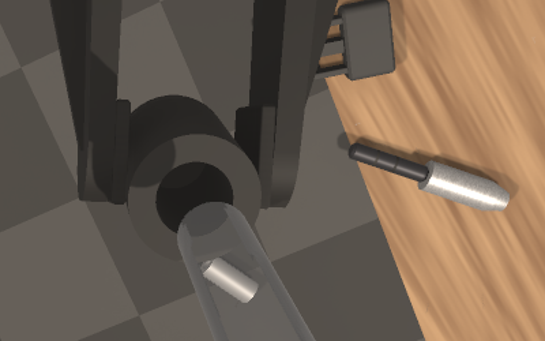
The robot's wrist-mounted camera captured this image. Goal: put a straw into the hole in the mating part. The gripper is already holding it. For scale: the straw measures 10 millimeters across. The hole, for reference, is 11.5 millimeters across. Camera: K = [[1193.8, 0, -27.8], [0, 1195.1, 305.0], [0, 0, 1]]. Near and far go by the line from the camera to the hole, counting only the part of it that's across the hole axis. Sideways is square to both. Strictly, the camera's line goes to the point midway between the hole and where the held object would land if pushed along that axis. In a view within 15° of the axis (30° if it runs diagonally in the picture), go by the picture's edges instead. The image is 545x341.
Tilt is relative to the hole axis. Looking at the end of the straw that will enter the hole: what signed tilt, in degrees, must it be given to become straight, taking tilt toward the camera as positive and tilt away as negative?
-3°

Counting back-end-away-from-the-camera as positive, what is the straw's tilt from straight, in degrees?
3 degrees

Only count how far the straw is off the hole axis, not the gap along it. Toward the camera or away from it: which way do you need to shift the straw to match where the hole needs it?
Toward

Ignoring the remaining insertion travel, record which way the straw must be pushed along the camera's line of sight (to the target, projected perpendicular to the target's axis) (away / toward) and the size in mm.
Toward, 2.1 mm
